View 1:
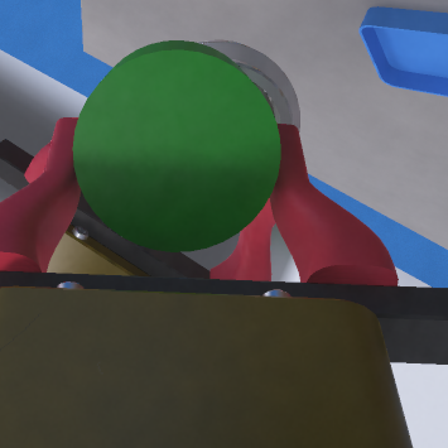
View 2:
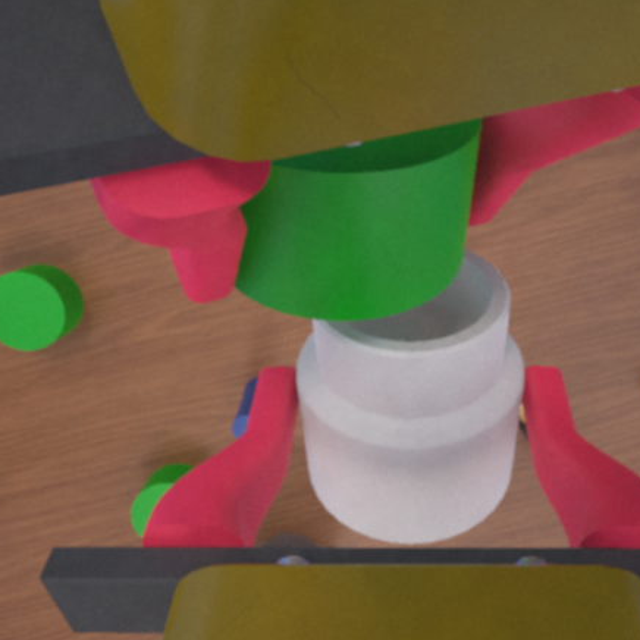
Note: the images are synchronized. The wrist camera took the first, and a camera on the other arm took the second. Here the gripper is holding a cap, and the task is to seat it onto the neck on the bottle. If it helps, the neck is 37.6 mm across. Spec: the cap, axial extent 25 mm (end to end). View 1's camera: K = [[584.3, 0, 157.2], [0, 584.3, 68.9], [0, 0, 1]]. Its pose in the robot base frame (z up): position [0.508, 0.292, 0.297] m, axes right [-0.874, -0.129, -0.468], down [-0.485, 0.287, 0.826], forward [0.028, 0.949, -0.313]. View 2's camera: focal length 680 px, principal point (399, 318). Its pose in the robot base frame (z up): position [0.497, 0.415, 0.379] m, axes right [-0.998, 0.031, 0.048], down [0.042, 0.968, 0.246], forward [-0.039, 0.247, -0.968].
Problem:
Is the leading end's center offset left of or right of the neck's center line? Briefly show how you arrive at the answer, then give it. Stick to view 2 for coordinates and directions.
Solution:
Leading end at (341, 244), neck at (410, 289)
Gap along the axis ≈ 12.2 mm
Pushed straight on, it lands at (345, 300)
Its miss has a component of 65.0 px left
Scale that way ≈ 5.36 px/mm
Offset = 65.0 / 5.36 = 12.1 mm
Final answer: Left
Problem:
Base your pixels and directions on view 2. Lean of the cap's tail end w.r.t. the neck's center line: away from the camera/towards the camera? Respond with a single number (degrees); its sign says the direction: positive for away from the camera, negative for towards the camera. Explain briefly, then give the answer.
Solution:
Leading end at (341, 244)
10 mm back along its center line: (341, 193)
If it were straight, that would be at (337, 192)
The difference has a component of 0.8 px towards the camera
At about 2.88 px/mm, that's 0.8 / 2.88 = 0.3 mm
Its tail end leans asin(0.3 / 10) = 2° that way, so its leading end points away from the camera
Final answer: -2
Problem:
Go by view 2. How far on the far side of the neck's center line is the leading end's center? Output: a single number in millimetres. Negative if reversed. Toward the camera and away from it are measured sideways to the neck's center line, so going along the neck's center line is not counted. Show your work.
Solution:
Leading end at (341, 244), neck at (410, 289)
Gap along the axis ≈ 12.2 mm
Pushed straight on, it lands at (345, 300)
Its miss has a component of 9.0 px towards the camera
Scale that way ≈ 3.16 px/mm
Offset = 9.0 / 3.16 = 2.8 mm
Final answer: -2.8
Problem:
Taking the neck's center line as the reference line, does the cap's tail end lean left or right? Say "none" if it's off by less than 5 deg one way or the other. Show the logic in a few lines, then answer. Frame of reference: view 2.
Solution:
Leading end at (341, 244)
10 mm back along its center line: (341, 193)
If it were straight, that would be at (337, 192)
The difference has a component of 3.6 px right
At about 6.09 px/mm, that's 3.6 / 6.09 = 0.6 mm
Its tail end leans asin(0.6 / 10) = 3° that way, so its leading end points left
Final answer: none
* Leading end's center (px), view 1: (176, 126)
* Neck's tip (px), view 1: (223, 131)
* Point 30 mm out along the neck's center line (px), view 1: (228, 157)
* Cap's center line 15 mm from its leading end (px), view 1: (176, 141)
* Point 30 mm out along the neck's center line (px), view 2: (410, 138)
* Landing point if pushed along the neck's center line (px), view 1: (178, 118)
